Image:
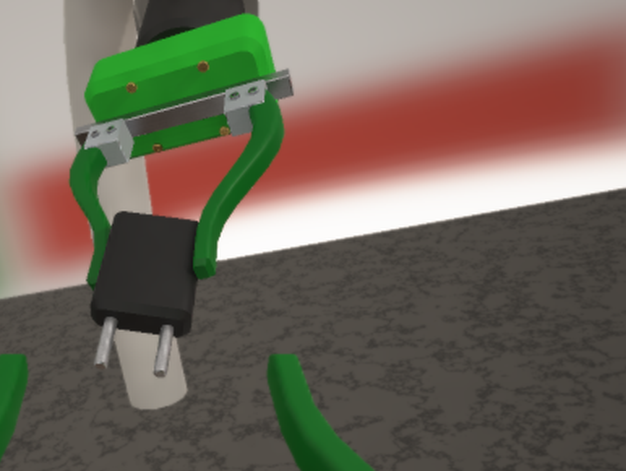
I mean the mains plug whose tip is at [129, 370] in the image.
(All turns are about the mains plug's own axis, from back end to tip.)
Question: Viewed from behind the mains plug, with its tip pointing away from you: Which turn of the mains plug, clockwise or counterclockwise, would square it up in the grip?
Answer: Clockwise
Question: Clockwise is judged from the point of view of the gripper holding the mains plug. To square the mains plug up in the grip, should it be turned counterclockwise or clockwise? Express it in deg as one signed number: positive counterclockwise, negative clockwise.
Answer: -23
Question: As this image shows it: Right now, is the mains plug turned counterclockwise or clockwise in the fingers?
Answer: Clockwise
